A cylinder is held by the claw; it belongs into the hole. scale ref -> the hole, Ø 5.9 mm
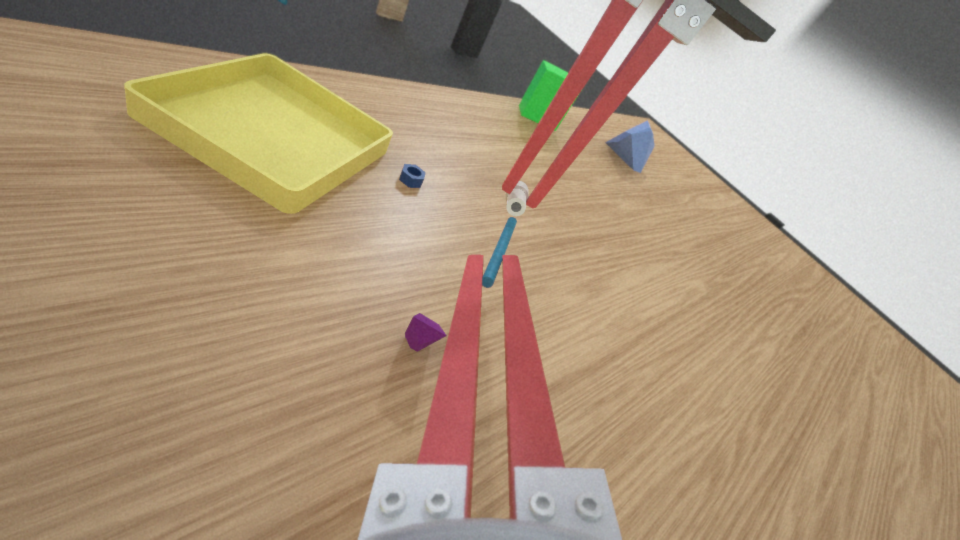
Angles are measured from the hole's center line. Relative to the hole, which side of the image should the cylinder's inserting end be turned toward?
Left
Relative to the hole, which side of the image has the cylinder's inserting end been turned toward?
Right
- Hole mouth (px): x=516, y=207
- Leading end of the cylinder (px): x=512, y=221
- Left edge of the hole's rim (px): x=510, y=206
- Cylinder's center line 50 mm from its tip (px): x=494, y=265
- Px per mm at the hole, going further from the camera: 1.7
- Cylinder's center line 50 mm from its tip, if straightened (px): x=508, y=266
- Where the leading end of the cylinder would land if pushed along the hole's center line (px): x=513, y=207
